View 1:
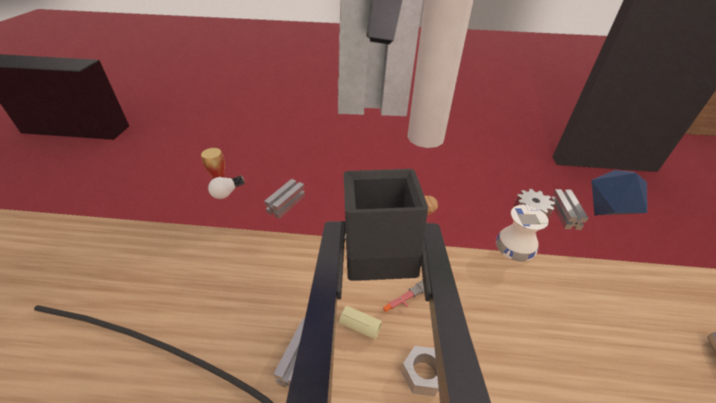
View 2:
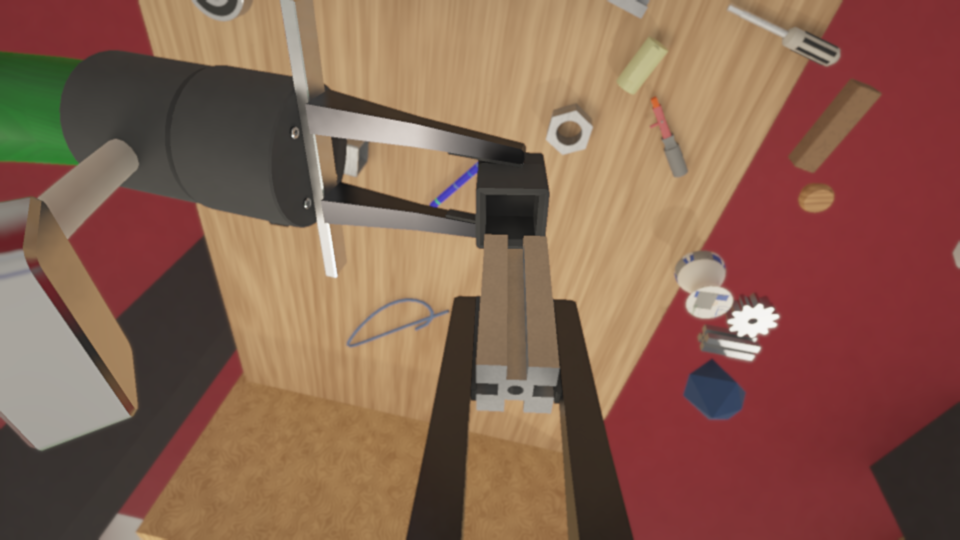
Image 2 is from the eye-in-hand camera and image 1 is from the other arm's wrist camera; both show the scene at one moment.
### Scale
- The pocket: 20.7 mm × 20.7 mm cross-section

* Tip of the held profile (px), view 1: [370, 102]
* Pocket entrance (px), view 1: [382, 188]
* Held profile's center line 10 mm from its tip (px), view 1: [372, 70]
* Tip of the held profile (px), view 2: [514, 259]
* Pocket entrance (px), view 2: [511, 220]
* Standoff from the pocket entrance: 32 mm
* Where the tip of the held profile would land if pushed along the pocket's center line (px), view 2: [512, 209]
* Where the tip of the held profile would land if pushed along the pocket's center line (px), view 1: [369, 188]

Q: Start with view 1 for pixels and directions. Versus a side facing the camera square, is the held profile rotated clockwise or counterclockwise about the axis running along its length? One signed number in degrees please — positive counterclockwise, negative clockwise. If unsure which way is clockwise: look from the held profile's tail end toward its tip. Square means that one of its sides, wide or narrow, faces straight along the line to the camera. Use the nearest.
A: 6

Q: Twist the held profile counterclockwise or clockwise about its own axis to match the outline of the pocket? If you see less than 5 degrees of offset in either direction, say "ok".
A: ok

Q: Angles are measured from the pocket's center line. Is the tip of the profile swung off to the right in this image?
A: No.

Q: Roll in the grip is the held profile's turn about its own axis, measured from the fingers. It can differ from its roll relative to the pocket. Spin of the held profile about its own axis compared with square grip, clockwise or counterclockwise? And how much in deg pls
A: 0 degrees

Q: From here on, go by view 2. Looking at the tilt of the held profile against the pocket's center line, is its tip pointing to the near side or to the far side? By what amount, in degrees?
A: 4 degrees to the near side

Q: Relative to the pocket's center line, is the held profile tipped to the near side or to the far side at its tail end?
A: Far side
